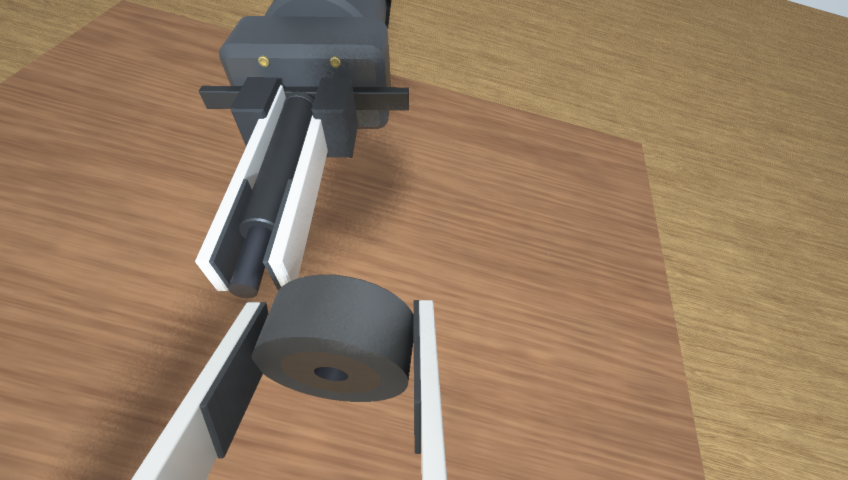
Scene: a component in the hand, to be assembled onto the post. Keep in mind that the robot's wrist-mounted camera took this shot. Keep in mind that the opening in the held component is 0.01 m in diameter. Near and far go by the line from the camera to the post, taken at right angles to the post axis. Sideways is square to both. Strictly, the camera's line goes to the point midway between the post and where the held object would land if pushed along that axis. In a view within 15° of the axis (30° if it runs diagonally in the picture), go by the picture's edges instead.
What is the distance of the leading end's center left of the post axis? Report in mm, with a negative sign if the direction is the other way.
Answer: -32.6
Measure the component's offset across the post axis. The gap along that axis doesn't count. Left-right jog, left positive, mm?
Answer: 32.6 mm
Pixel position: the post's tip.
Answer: (243, 291)
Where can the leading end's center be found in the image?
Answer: (346, 314)
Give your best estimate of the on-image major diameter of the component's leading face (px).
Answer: 142
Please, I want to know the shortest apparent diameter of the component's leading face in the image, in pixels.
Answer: 69
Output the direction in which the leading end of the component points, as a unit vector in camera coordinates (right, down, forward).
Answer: [0.09, -0.75, 0.66]
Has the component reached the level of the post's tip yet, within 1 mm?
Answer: No
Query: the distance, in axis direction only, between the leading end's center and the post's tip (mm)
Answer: 7.0
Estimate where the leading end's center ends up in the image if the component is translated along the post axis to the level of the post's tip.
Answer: (348, 295)
